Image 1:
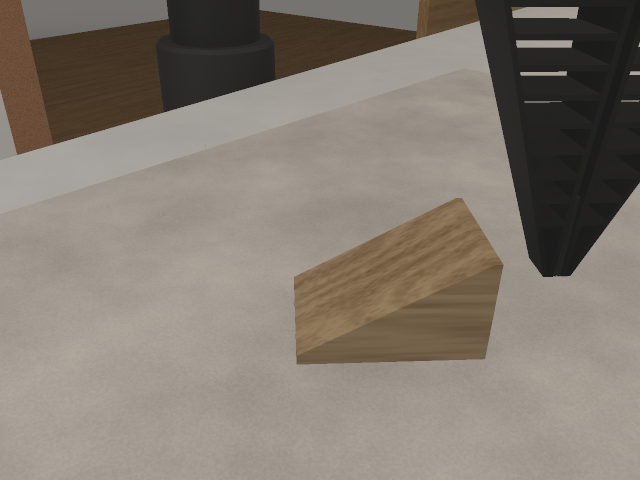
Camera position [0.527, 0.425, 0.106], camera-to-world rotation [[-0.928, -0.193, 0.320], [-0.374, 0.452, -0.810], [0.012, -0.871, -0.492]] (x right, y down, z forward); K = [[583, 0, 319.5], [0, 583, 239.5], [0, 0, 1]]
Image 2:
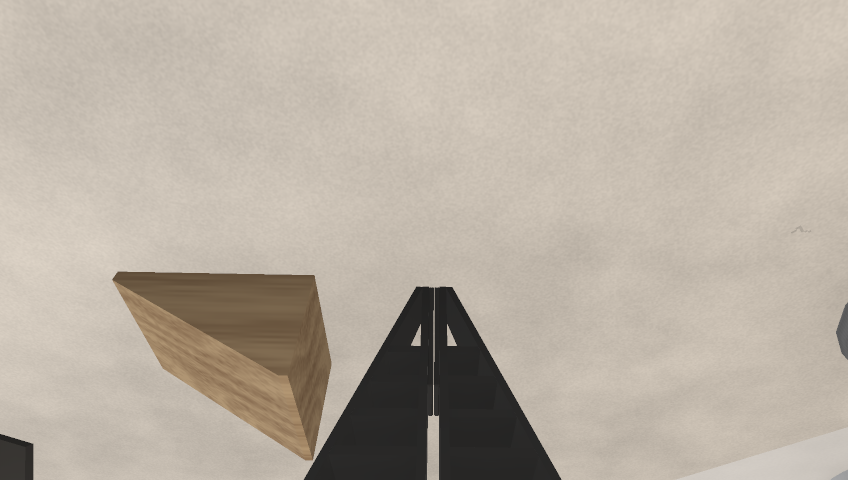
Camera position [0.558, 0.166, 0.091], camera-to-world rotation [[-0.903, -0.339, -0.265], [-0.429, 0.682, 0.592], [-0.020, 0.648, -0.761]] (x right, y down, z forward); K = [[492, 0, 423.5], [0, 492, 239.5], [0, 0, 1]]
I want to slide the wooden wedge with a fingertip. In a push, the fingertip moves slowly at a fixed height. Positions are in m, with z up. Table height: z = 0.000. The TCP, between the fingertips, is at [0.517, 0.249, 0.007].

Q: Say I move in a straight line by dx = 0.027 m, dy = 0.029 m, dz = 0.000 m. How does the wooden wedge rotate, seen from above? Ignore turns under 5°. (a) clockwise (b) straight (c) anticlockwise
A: b

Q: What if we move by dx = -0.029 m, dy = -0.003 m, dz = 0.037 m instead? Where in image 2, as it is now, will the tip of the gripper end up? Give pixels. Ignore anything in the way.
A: [568, 471]

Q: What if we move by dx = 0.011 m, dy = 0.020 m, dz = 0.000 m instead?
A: [364, 335]

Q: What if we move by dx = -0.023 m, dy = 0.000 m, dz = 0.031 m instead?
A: [529, 443]

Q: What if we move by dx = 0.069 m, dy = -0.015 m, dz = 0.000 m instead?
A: [153, 149]
